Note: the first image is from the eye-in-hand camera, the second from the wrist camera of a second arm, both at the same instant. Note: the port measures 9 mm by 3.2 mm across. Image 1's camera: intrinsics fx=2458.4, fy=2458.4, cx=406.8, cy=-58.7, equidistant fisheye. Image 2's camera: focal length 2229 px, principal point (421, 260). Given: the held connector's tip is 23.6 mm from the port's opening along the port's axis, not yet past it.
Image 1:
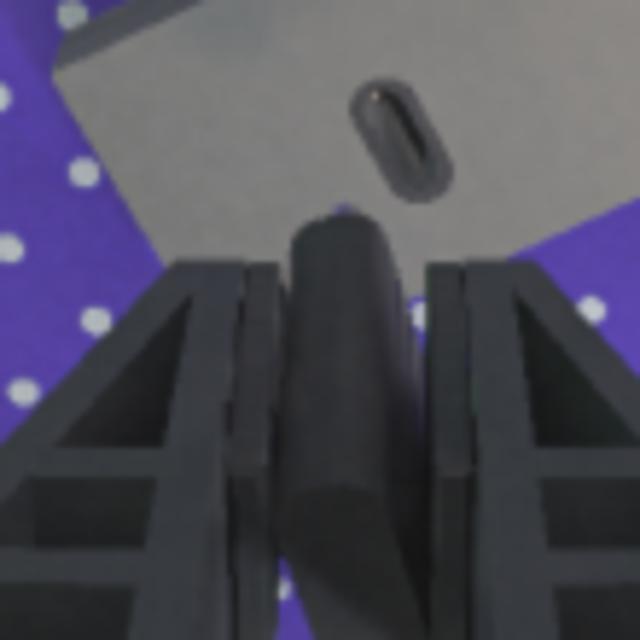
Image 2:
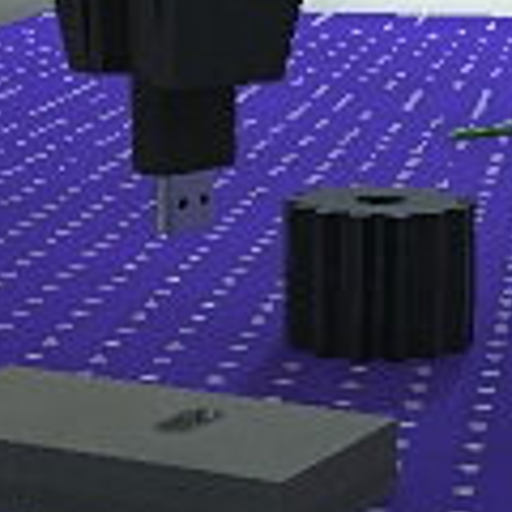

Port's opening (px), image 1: (402, 141)
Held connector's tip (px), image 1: (359, 255)
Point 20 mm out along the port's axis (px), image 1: (404, 261)
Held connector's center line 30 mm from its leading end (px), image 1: (354, 497)
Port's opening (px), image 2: (188, 420)
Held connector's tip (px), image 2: (185, 228)
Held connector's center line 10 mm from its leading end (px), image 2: (184, 141)
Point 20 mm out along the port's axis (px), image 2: (187, 253)
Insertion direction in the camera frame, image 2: [-0.02, 0.98, 0.20]
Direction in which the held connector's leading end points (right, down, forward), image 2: [-0.02, 0.98, 0.20]
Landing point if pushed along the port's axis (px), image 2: (186, 429)
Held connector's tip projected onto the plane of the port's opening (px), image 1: (361, 113)

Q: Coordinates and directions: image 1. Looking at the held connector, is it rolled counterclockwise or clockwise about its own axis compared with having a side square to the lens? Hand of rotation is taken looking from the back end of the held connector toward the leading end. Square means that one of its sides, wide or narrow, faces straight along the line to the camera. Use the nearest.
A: Counterclockwise

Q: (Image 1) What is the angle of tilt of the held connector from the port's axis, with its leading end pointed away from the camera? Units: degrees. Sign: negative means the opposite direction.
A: 0

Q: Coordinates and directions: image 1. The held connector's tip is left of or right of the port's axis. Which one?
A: Left

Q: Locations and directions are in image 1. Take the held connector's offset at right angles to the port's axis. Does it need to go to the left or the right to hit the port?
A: right

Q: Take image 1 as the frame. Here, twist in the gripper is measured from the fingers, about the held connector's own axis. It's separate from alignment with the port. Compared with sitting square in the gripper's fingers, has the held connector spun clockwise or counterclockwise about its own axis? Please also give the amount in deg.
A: Counterclockwise, 15°

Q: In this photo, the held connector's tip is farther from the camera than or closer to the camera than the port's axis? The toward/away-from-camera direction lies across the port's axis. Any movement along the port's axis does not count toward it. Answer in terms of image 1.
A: Closer

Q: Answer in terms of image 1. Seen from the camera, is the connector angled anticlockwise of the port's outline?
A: No

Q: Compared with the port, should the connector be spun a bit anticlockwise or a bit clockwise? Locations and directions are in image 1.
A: anticlockwise
